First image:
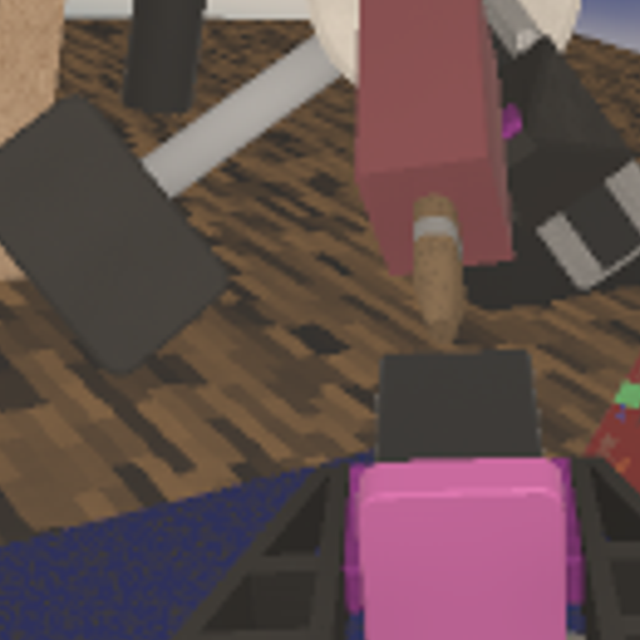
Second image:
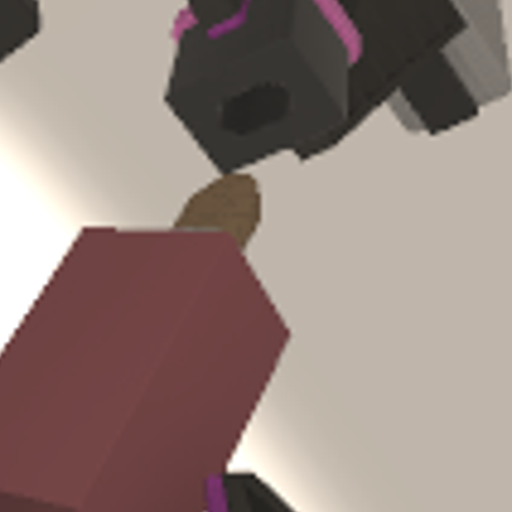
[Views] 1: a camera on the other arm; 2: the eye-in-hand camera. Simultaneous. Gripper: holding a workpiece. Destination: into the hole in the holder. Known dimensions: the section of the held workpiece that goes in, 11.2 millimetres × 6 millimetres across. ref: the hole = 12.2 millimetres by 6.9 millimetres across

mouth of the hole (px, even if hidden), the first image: [458, 430]
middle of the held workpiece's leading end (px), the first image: [440, 332]
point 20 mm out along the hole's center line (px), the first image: [454, 325]
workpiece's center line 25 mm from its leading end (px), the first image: [435, 180]
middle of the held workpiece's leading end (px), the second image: [240, 181]
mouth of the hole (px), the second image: [254, 110]
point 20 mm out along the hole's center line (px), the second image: [241, 193]
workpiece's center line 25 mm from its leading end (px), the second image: [160, 322]
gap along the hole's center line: 19.9 mm
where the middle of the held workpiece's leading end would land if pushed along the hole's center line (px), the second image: [252, 99]
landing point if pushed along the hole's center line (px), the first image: [443, 437]
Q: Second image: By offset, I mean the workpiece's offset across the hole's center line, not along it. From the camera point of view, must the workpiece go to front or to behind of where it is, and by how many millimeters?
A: To behind, 1.9 mm
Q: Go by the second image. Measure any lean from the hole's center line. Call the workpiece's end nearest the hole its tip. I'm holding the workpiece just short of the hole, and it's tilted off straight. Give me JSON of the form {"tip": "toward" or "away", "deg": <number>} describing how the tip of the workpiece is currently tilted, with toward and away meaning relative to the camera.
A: {"tip": "toward", "deg": 14}
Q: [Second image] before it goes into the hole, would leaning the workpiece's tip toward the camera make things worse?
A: yes
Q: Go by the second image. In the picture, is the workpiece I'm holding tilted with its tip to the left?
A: No
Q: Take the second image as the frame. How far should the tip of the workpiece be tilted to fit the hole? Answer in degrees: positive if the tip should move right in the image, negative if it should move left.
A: -17°
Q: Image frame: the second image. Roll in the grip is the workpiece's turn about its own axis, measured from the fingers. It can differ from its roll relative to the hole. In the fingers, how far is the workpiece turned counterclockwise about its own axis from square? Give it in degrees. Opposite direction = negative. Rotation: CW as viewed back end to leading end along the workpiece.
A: 31
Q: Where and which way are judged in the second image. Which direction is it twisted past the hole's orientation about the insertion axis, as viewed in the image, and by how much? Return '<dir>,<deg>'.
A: clockwise,9
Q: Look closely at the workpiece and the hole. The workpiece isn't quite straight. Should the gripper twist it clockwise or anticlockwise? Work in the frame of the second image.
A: anticlockwise
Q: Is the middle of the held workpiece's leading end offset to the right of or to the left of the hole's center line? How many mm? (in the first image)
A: 1.8 mm left
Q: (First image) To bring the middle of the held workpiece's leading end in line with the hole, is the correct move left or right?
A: right
